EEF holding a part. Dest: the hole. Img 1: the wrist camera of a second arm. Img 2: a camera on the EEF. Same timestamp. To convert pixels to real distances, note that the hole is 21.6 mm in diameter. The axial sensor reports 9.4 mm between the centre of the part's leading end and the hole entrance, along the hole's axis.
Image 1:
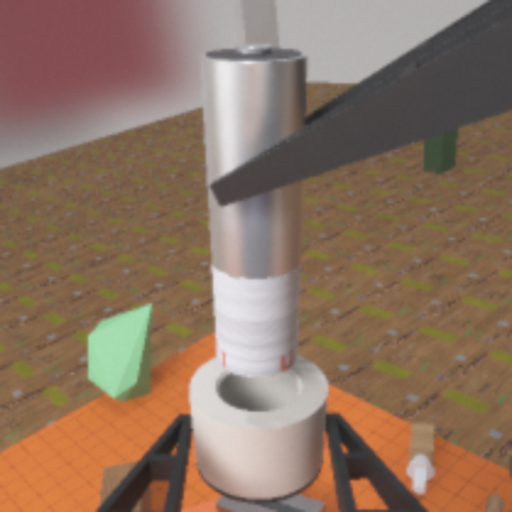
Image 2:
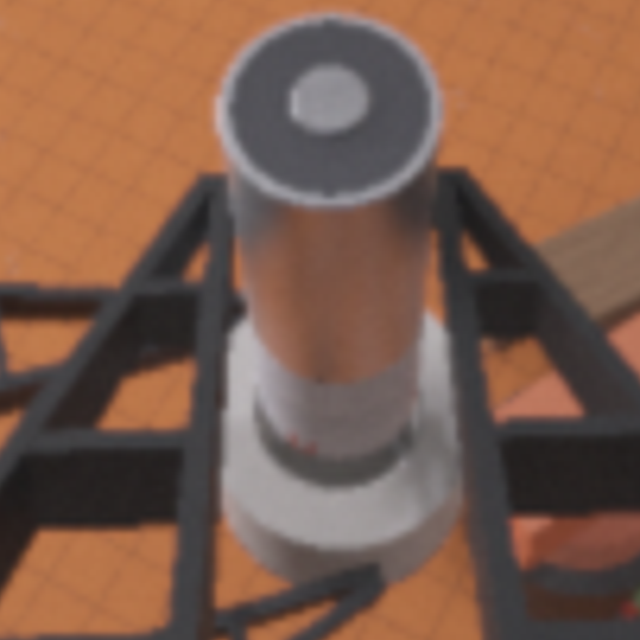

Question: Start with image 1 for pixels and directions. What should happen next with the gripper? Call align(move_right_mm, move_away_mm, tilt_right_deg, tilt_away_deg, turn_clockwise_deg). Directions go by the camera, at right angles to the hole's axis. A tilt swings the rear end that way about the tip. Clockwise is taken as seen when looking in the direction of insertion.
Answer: align(0.2, -0.1, 0, 0, 0)
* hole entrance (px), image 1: (258, 385)
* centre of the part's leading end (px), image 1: (257, 355)
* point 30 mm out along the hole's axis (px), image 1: (257, 283)
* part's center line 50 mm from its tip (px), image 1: (255, 158)
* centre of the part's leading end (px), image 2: (338, 381)
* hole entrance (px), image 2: (339, 408)
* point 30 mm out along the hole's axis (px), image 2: (336, 320)
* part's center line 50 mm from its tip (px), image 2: (333, 204)
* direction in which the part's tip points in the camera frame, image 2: [0.03, 0.54, 0.84]
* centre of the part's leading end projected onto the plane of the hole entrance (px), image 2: (339, 406)
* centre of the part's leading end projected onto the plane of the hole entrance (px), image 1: (257, 384)
